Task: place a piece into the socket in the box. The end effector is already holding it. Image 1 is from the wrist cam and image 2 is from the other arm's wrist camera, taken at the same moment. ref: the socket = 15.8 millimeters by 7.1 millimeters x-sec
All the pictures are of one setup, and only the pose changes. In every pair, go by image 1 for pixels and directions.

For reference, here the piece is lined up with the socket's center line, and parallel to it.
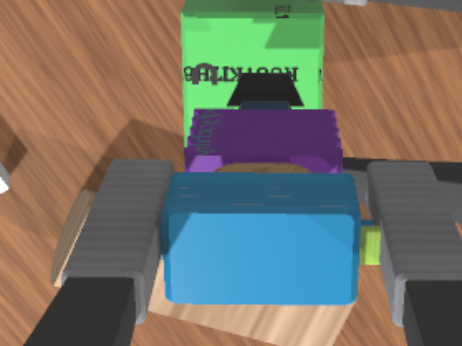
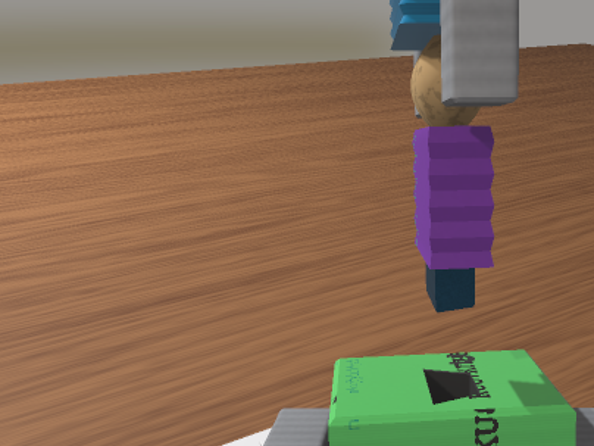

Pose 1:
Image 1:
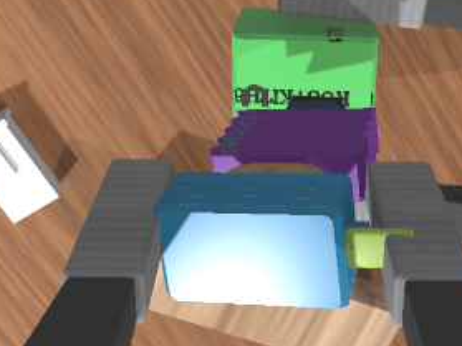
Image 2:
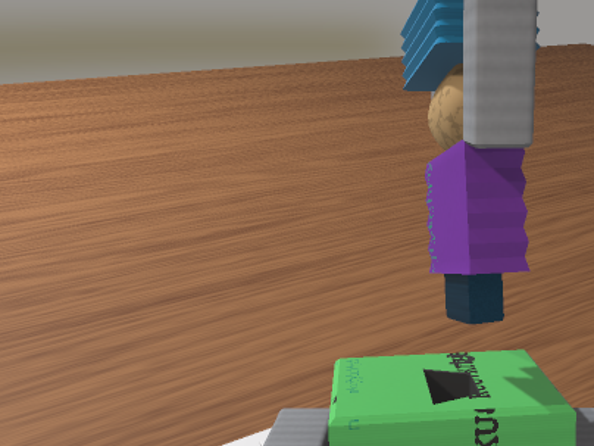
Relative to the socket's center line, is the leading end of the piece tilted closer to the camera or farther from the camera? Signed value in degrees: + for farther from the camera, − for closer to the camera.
-0.8
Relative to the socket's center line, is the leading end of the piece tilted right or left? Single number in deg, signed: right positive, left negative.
9.6
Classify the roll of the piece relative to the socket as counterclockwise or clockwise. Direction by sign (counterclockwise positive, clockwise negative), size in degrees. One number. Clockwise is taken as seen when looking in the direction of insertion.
7.1
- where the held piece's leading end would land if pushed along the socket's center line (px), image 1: (315, 94)
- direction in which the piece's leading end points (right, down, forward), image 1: [0.24, -0.31, 0.92]

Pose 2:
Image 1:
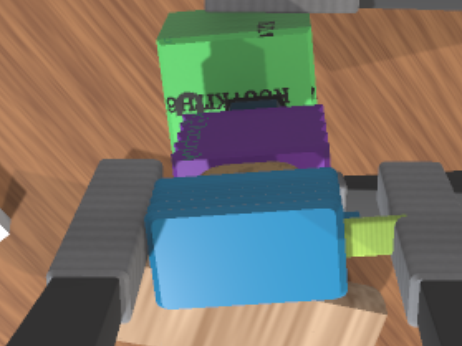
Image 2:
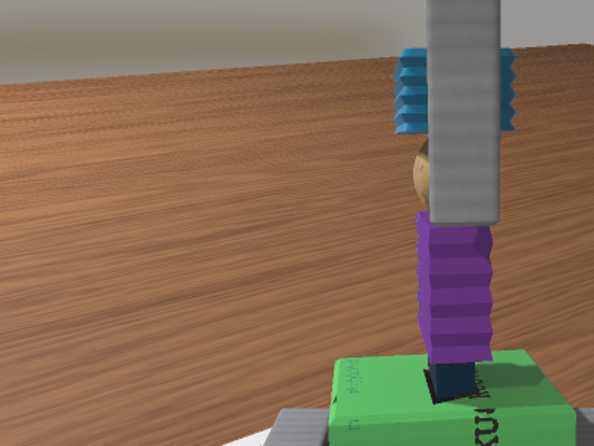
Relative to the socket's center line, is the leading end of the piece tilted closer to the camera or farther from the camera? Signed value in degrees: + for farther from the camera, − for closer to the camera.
0.0
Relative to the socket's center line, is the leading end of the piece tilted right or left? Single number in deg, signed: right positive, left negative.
0.0
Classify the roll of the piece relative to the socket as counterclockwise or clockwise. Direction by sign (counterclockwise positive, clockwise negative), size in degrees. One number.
-0.7
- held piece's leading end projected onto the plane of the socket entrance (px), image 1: (255, 114)
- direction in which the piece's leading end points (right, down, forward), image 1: [0.01, -0.31, 0.95]

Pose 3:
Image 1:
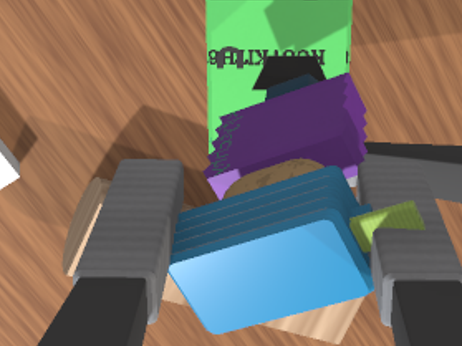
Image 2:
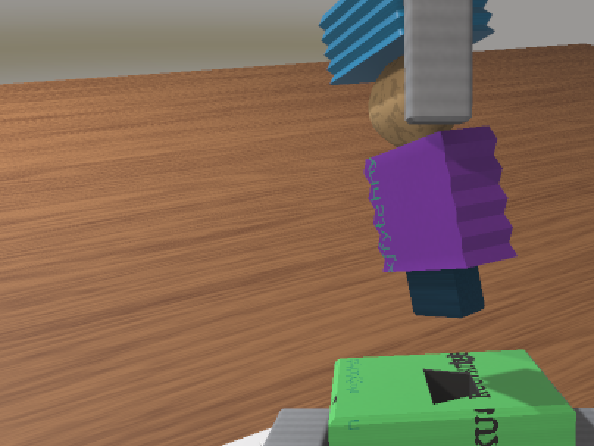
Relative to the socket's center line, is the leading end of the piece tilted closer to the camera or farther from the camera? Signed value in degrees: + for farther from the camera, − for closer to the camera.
-8.1
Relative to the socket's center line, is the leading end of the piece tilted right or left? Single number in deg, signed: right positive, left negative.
7.7
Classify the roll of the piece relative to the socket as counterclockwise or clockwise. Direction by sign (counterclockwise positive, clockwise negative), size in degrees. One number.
25.2
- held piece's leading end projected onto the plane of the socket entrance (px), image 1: (292, 71)
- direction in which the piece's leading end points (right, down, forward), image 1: [0.11, -0.46, 0.88]

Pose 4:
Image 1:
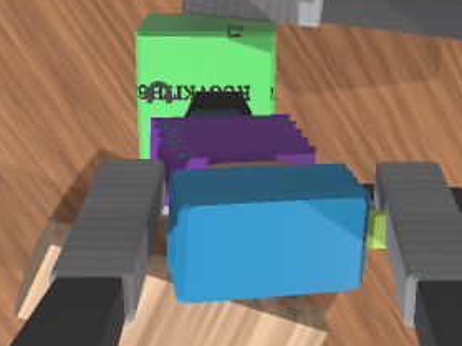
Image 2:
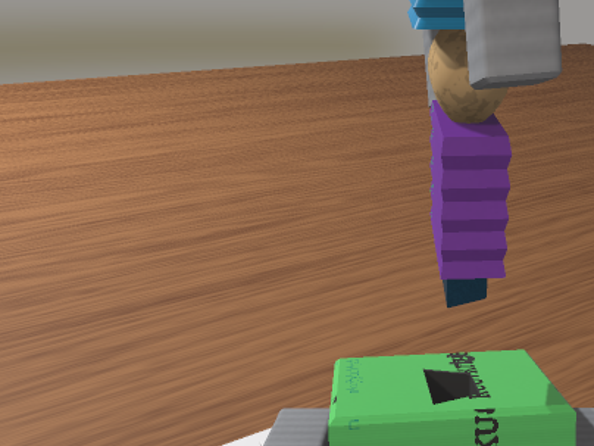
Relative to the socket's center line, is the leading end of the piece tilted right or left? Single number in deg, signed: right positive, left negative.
-13.8
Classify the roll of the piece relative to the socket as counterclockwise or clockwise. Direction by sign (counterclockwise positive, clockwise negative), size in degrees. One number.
-2.9
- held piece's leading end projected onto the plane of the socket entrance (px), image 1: (219, 99)
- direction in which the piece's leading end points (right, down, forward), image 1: [-0.24, -0.24, 0.94]
